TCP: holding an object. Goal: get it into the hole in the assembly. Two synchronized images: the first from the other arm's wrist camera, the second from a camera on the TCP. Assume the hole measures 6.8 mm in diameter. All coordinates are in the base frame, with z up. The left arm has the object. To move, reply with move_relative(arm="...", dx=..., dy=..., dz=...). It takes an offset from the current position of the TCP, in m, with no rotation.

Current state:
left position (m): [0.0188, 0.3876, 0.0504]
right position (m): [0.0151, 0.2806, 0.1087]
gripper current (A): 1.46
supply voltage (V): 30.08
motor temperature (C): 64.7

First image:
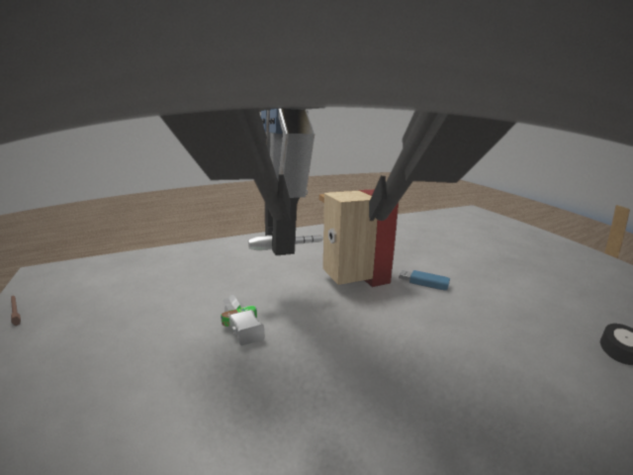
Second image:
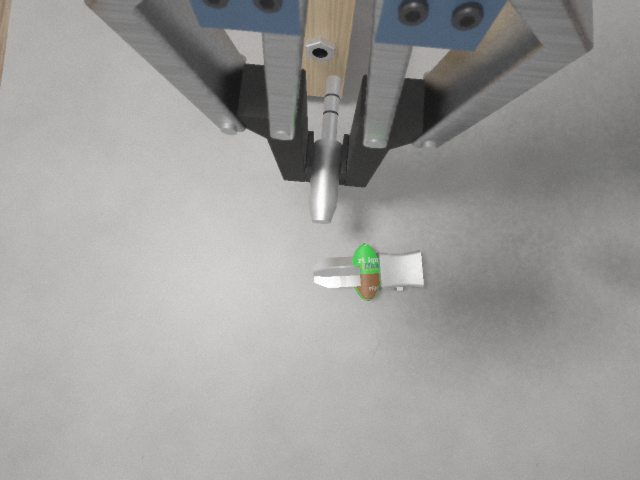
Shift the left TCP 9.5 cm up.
move_relative(arm="left", dx=0.0000, dy=0.0000, dz=0.0950)
